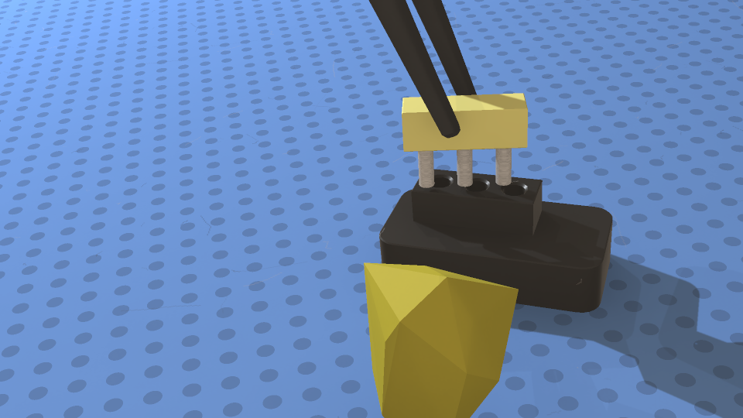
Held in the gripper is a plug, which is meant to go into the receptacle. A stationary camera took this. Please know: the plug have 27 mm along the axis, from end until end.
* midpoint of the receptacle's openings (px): [476, 184]
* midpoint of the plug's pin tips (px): [465, 183]
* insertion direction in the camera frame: [0.08, 0.84, 0.53]
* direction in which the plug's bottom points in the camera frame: [0.06, 0.88, 0.47]
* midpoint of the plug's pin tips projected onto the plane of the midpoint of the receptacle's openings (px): [465, 188]

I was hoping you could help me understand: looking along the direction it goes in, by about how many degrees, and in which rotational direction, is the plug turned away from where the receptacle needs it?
16° counterclockwise

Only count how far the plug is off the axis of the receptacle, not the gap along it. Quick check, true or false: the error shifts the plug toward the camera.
True

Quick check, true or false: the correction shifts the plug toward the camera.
False

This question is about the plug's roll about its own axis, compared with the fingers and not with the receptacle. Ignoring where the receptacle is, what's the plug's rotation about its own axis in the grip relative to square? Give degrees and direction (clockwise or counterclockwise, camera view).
16° counterclockwise

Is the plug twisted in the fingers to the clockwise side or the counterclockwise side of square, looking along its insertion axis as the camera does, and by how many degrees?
the counterclockwise side, 16 degrees

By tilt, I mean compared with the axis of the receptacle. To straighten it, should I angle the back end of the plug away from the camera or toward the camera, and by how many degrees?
Toward the camera, 4 degrees

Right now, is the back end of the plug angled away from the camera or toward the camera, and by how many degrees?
Away from the camera, 4 degrees
